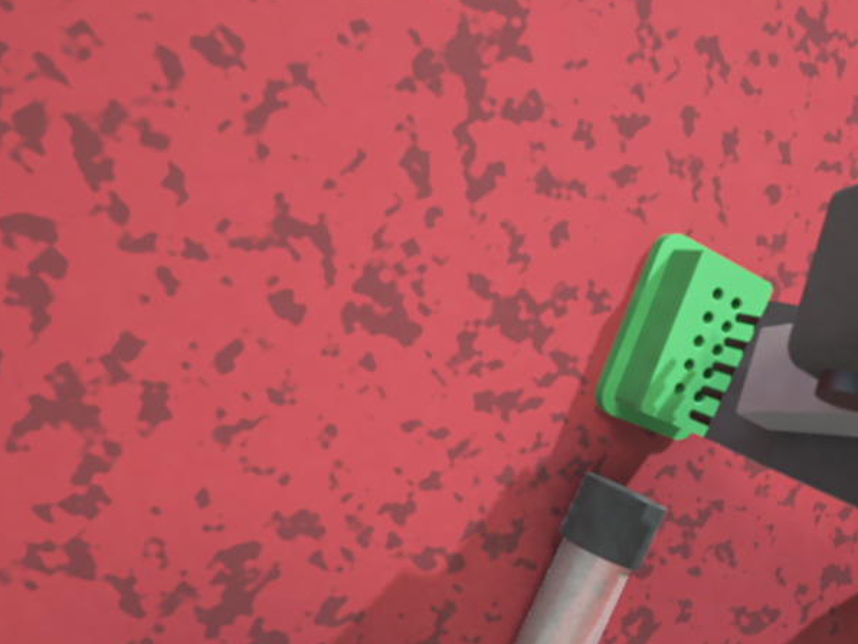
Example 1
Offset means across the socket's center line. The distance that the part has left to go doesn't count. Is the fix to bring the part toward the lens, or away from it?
Away from the lens, 0.8 mm.
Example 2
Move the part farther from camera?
Yes
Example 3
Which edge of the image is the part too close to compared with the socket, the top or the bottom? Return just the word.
bottom
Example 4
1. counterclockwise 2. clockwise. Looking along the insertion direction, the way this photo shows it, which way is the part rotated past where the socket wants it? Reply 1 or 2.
2
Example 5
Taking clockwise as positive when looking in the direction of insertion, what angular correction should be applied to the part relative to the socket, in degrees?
-3.5°
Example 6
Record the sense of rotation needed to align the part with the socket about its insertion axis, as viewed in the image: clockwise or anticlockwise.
anticlockwise
